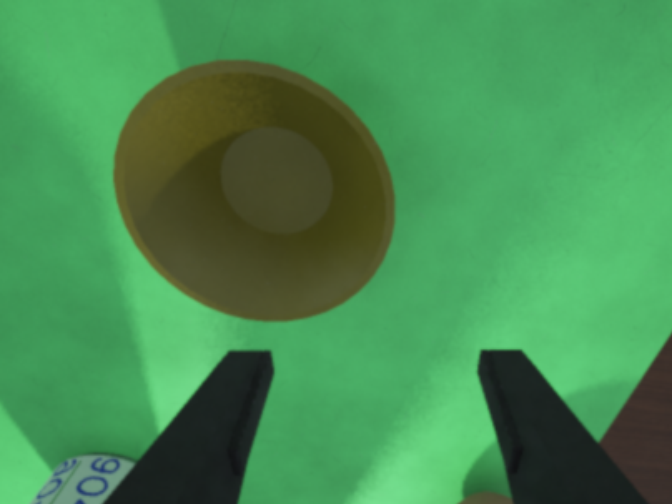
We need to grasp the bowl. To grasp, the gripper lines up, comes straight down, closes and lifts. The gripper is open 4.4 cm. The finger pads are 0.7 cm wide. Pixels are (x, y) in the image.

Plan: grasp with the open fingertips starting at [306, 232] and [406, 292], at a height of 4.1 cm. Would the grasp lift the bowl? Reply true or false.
false
